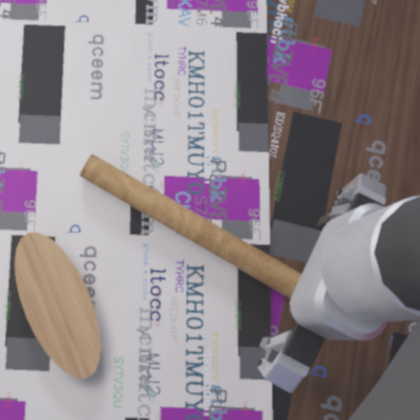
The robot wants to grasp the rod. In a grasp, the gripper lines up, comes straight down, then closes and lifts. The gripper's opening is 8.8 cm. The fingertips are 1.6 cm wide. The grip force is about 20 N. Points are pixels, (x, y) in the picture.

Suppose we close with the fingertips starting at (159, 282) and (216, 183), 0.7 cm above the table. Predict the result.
It's held firmly, and lifts cleanly.
